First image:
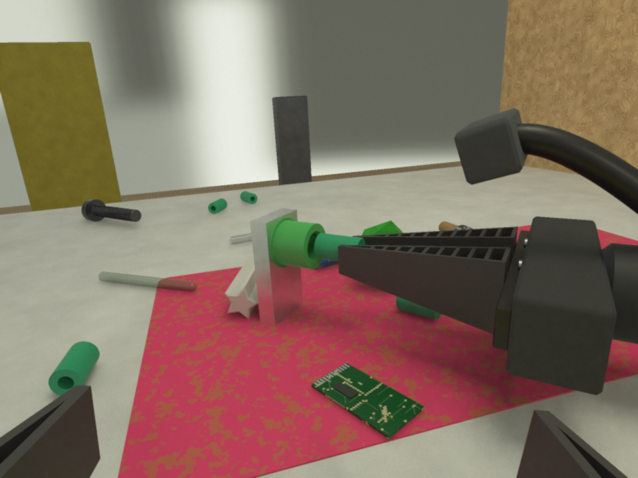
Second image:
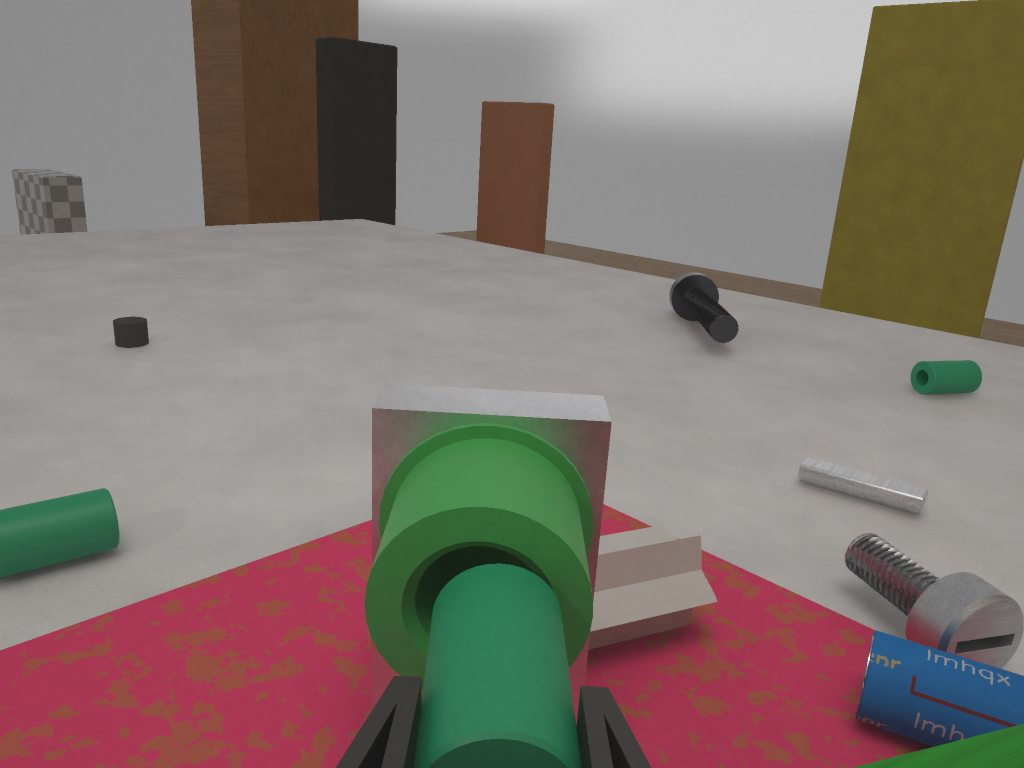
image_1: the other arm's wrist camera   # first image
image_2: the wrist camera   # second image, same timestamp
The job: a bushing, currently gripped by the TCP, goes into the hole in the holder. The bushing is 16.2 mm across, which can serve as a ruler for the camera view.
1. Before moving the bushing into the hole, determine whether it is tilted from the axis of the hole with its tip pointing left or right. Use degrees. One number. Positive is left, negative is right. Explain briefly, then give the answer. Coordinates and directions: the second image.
Tip at [496, 619]
20 mm back along its center line: [497, 741]
If it were straight, that would be at [491, 737]
The difference has a component of 6.5 px right
At about 9.9 px/mm, that's 6.5 / 9.9 = 0.7 mm
Its back end leans asin(0.7 / 20) = 2° that way, so its tip points left
=> 2
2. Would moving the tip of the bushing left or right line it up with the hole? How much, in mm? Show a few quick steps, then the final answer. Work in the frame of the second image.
Tip at [496, 619], hole at [478, 610]
Gap along the axis ≈ 2.0 mm
Pushed straight in, it lands at [497, 610]
Its miss has a component of 18.4 px right
Scale that way ≈ 7.83 px/mm
Offset = 18.4 / 7.83 = 2.3 mm
=> left, 2.3 mm
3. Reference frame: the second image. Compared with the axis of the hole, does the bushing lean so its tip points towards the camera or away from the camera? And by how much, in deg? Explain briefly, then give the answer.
Tip at [496, 619]
20 mm back along its center line: [497, 741]
If it were straight, that would be at [491, 737]
The difference has a component of 3.1 px away from the camera
At about 8.04 px/mm, that's 3.1 / 8.04 = 0.4 mm
Its back end leans asin(0.4 / 20) = 1° that way, so its tip points towards the camera
=> towards, 1 degree
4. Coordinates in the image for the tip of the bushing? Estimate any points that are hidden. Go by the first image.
[320, 245]
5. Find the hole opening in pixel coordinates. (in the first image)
[315, 246]
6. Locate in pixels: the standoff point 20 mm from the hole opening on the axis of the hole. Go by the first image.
[344, 250]
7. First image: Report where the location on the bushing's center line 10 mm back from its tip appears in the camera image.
[334, 247]
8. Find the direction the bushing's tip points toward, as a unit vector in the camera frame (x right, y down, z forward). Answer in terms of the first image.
[-0.89, -0.12, 0.44]
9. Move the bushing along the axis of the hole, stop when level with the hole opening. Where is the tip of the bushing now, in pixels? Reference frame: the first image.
[317, 245]
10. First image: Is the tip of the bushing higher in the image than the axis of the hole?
yes
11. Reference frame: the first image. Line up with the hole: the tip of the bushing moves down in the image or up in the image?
down
